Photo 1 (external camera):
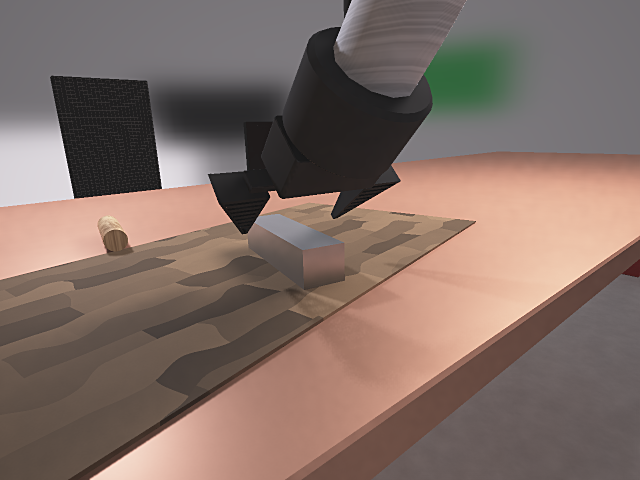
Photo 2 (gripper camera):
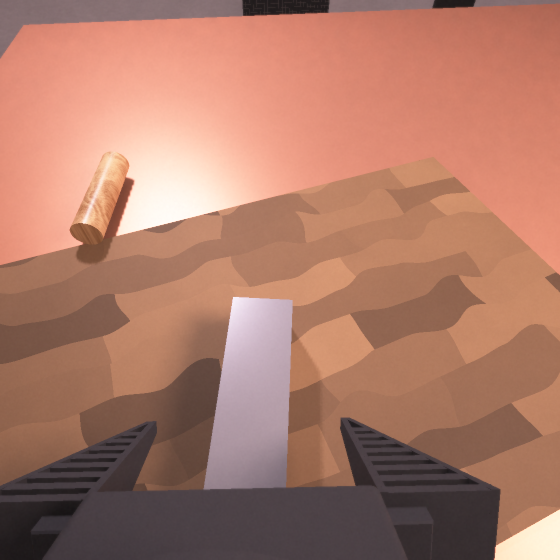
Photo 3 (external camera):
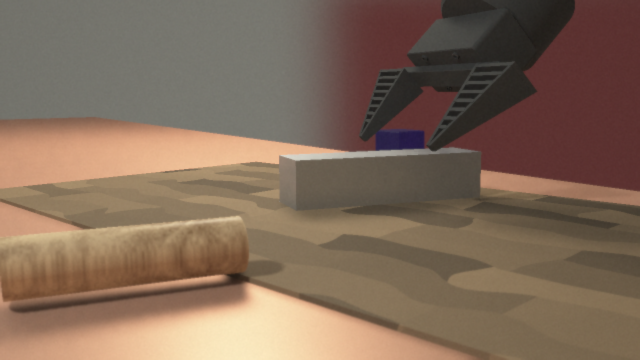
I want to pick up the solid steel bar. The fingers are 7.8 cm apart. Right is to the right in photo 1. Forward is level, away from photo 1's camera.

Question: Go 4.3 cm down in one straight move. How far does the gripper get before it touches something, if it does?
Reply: About 3.4 cm
